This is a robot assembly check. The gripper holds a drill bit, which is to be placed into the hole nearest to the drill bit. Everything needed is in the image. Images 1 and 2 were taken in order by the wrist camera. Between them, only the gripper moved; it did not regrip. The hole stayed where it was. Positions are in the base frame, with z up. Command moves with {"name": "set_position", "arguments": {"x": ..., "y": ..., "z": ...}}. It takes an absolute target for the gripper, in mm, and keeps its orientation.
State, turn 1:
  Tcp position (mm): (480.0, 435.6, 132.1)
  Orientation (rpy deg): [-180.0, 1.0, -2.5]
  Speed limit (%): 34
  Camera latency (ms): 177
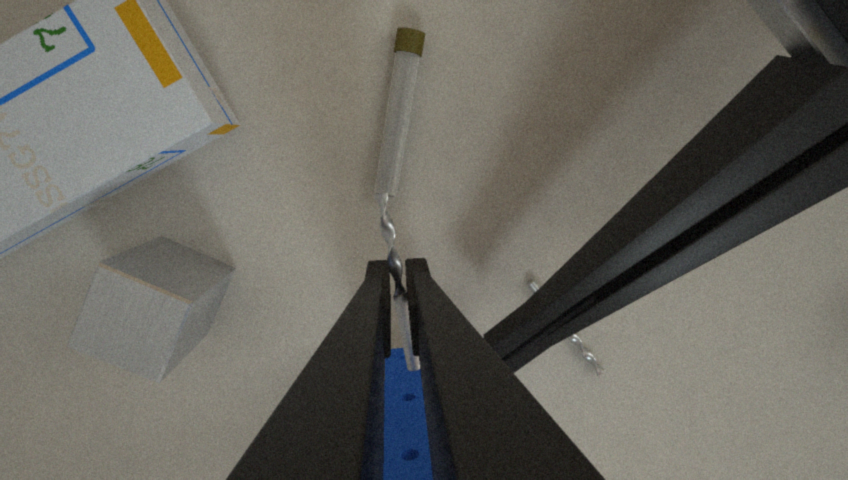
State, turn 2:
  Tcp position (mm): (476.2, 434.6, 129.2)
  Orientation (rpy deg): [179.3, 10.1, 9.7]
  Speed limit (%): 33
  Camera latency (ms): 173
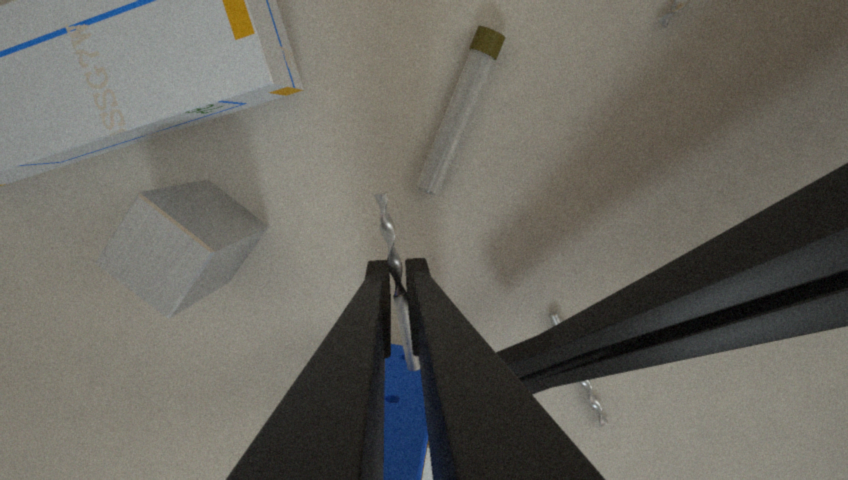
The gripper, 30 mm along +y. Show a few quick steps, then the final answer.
Now at (476.2, 434.6, 129.2)
Move by (0.0, 30.0, 0.0)
x: 476.2 + 0.0 = 476.2
y: 434.6 + 30.0 = 464.6
z: 129.2 + 0.0 = 129.2
Answer: {"name": "set_position", "arguments": {"x": 476.2, "y": 464.6, "z": 129.2}}

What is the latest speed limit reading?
33%
